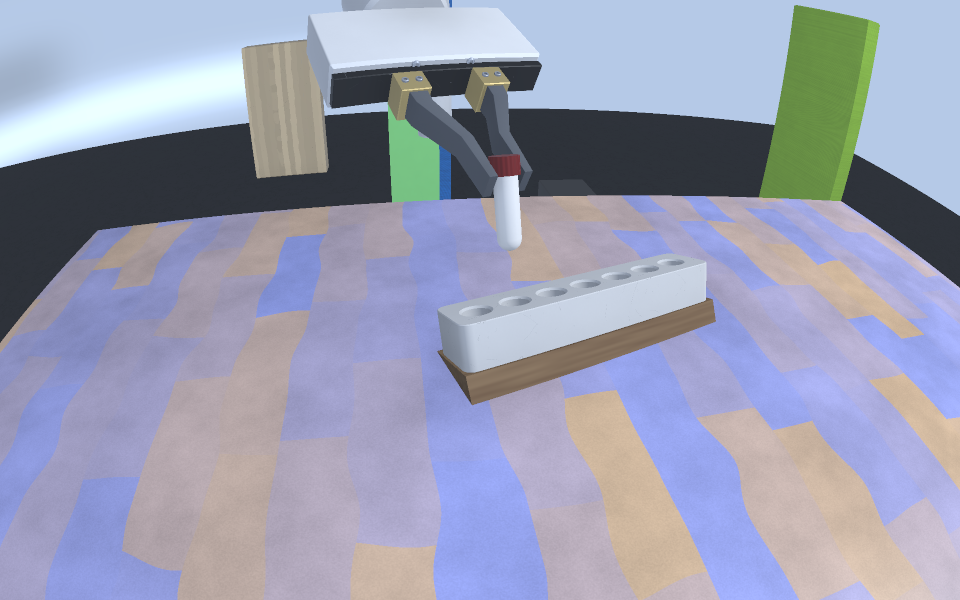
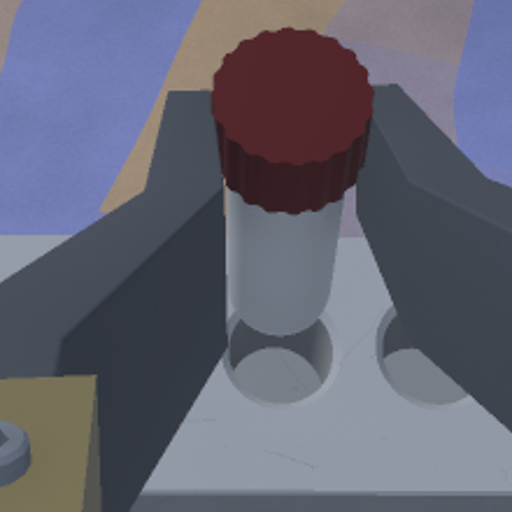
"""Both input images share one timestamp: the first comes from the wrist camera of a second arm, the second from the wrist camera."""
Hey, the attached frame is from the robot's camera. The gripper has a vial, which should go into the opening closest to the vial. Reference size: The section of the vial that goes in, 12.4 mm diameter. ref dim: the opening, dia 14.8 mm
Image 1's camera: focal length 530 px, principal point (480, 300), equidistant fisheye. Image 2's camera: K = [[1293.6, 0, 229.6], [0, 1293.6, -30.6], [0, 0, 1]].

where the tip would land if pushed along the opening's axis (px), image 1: (515, 298)
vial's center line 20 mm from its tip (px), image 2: (282, 228)
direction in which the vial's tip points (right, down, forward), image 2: [0.00, 0.62, 0.78]
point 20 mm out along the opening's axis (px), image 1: (511, 262)
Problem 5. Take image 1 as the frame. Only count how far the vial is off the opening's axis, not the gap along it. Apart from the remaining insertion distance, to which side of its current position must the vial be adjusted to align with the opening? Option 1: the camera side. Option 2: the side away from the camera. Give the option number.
1
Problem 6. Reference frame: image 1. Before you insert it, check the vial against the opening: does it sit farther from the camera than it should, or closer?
Farther
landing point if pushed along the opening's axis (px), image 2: (269, 371)
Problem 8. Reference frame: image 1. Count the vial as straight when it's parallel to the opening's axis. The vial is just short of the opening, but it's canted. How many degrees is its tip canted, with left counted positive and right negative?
+2°
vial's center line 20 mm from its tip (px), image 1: (507, 210)
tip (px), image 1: (510, 250)
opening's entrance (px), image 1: (515, 301)
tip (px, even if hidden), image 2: (277, 303)
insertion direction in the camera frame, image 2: [-0.01, 0.58, 0.81]
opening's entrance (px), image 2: (281, 348)
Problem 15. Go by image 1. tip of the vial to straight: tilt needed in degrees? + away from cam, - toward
-2°
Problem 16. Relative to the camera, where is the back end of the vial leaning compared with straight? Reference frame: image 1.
Toward the camera
